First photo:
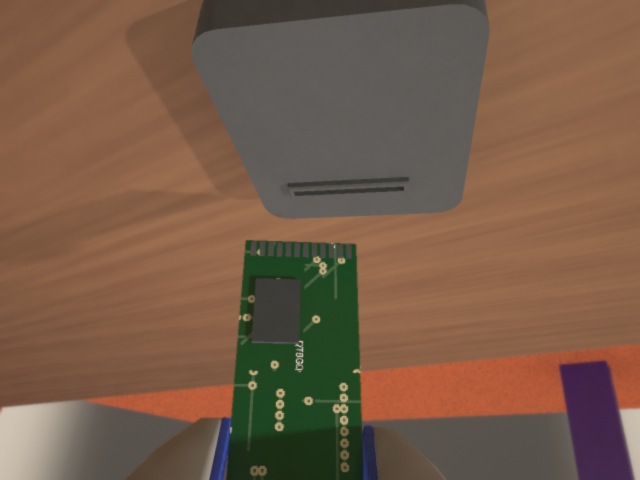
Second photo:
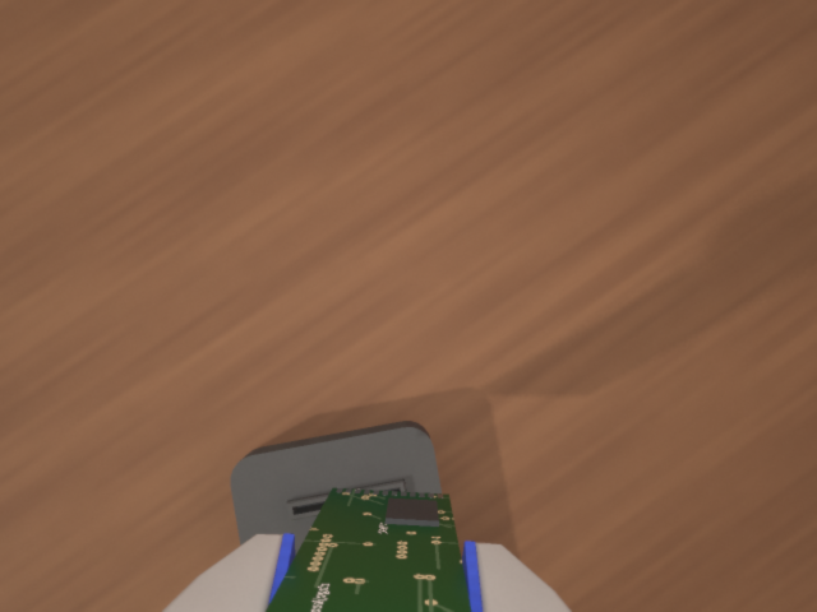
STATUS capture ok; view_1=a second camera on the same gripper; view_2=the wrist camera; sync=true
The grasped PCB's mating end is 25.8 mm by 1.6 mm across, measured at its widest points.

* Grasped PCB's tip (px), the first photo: (301, 243)
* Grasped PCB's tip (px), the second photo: (390, 494)
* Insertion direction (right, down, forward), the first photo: [0.05, -0.88, 0.46]
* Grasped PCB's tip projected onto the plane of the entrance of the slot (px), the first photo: (304, 199)
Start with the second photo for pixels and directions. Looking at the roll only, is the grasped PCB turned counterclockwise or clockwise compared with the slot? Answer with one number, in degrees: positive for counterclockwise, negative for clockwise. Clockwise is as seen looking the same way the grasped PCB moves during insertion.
-13.0
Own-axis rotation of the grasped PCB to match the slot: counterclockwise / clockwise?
Counterclockwise
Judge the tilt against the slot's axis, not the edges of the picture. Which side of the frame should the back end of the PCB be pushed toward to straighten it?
Right
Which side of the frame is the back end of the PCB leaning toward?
Left
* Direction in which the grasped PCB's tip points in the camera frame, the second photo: [0.01, 0.04, 1.00]
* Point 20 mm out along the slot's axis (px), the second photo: (340, 527)
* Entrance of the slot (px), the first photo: (348, 191)
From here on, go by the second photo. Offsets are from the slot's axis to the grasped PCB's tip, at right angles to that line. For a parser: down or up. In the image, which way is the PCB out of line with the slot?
up
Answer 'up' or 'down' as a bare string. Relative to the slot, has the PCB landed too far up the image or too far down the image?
up
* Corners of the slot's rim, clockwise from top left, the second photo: (292, 507), (399, 487), (401, 494), (293, 515)
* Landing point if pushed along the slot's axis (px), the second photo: (390, 481)
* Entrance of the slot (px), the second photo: (346, 501)
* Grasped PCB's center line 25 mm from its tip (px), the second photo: (384, 529)
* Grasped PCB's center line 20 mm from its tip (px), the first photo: (299, 325)
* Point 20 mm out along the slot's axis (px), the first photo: (346, 268)
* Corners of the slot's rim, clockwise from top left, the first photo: (293, 191), (403, 186), (403, 190), (295, 196)
